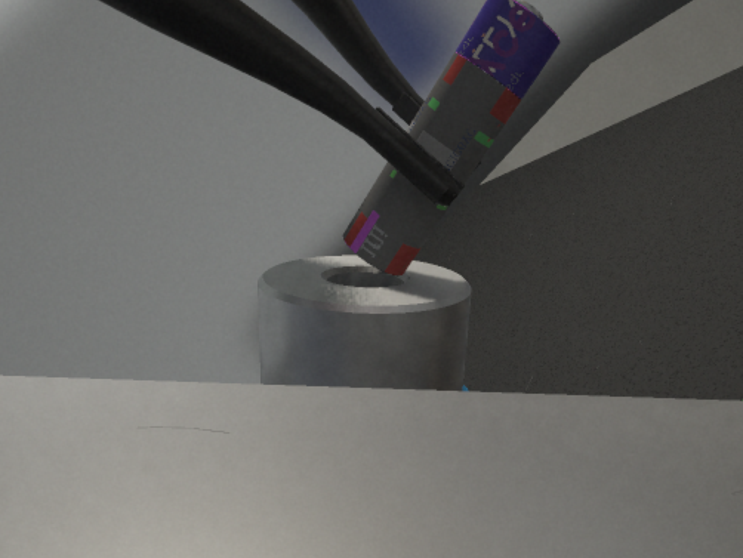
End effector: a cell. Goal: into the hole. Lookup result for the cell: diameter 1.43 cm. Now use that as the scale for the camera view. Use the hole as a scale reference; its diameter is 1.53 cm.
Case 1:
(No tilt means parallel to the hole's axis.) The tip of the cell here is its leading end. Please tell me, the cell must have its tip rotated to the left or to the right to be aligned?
To the right.
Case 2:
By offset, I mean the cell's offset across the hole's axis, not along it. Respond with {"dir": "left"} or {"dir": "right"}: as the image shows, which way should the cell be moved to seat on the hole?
{"dir": "left"}
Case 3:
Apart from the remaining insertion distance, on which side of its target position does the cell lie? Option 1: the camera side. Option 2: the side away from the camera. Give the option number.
2
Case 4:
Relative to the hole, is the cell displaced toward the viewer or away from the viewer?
Away from the viewer
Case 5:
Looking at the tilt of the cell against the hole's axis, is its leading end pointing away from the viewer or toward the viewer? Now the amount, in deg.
away, 8°
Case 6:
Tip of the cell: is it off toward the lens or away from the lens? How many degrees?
Away from the lens, 8°
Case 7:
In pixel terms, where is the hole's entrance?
(365, 276)
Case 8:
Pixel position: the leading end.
(373, 255)
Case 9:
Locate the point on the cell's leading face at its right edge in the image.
(403, 272)
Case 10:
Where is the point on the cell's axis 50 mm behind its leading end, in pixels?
(527, 16)
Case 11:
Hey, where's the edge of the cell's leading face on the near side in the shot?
(370, 266)
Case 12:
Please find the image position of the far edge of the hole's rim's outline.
(366, 267)
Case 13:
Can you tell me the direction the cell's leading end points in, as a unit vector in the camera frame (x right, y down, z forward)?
[-0.55, 0.76, 0.36]
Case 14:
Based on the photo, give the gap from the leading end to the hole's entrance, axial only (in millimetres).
3 mm
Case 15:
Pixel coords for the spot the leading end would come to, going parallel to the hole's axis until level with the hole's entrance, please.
(372, 272)
